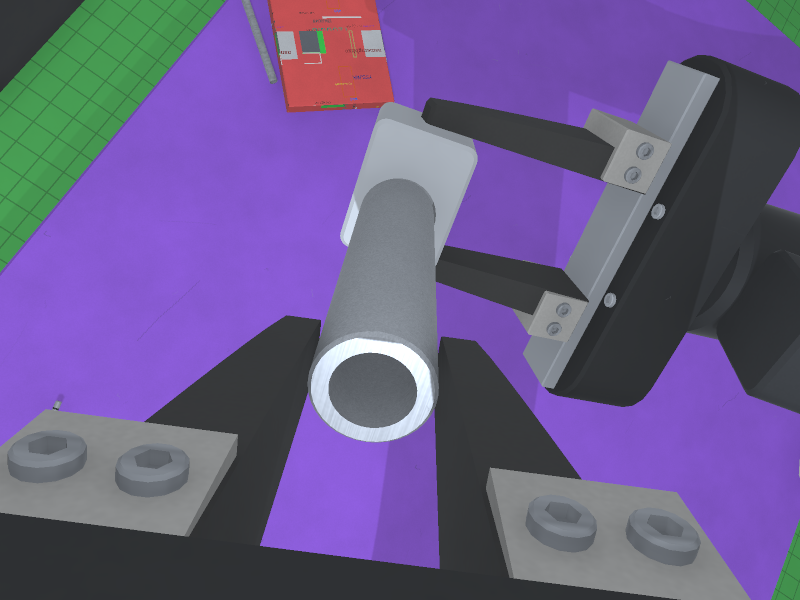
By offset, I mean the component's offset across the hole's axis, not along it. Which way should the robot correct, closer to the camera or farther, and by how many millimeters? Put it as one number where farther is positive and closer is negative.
+0.6 mm
